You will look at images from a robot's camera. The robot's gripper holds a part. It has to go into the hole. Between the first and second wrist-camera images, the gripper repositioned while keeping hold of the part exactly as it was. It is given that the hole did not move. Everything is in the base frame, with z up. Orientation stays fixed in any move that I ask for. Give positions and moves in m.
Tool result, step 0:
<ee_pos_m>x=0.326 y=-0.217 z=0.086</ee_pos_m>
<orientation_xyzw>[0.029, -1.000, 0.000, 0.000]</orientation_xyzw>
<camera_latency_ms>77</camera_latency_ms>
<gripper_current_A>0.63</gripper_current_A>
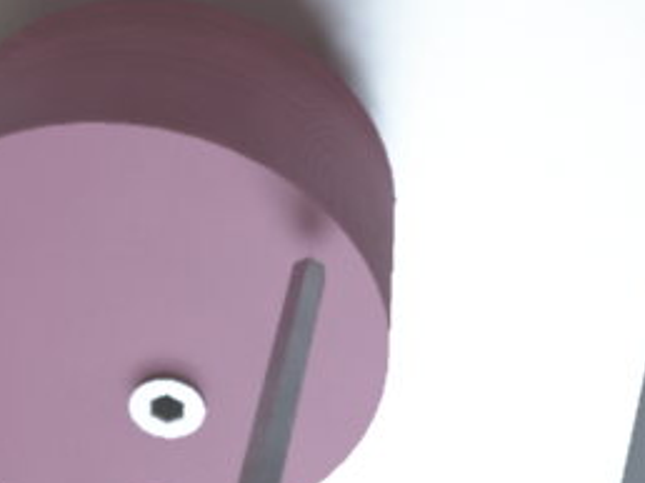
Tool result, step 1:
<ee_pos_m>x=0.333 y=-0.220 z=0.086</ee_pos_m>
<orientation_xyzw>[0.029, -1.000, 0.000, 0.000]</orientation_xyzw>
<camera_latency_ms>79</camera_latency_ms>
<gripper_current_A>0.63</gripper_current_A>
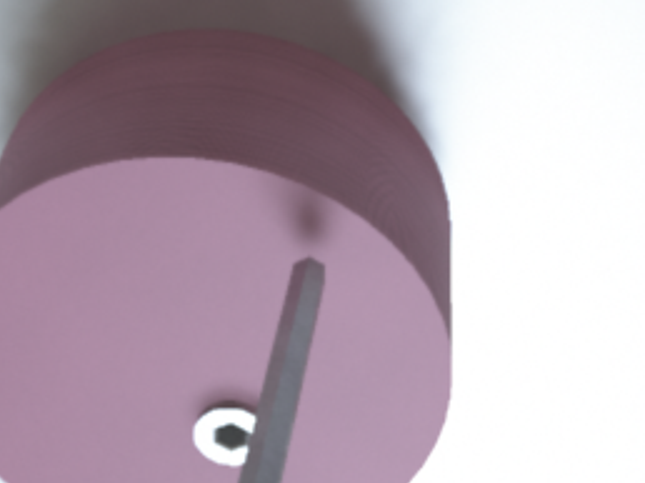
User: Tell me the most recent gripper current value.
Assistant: 0.63 A

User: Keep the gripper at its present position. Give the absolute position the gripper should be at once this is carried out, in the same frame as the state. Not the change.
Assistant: x=0.333 y=-0.220 z=0.086

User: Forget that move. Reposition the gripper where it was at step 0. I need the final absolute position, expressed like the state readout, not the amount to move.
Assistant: x=0.326 y=-0.217 z=0.086

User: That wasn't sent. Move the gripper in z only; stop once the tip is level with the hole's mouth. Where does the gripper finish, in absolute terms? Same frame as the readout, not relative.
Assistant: x=0.333 y=-0.220 z=0.084
